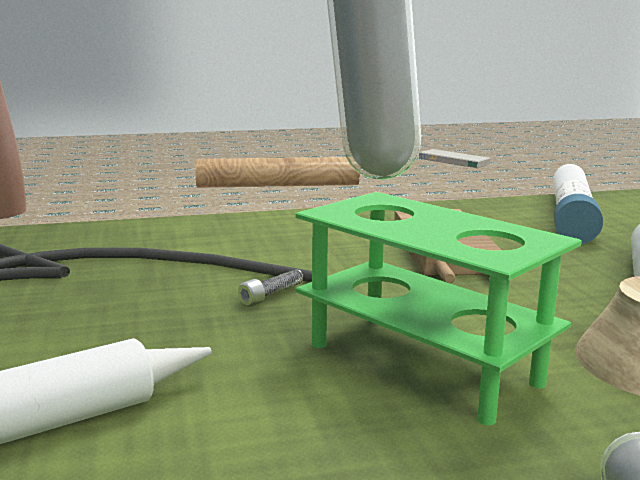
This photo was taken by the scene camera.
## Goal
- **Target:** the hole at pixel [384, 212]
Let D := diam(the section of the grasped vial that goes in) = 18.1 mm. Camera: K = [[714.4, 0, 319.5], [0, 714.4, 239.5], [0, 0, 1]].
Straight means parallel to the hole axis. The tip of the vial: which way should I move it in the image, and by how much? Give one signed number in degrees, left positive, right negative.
7.1°
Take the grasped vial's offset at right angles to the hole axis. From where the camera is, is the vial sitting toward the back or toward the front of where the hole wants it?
front
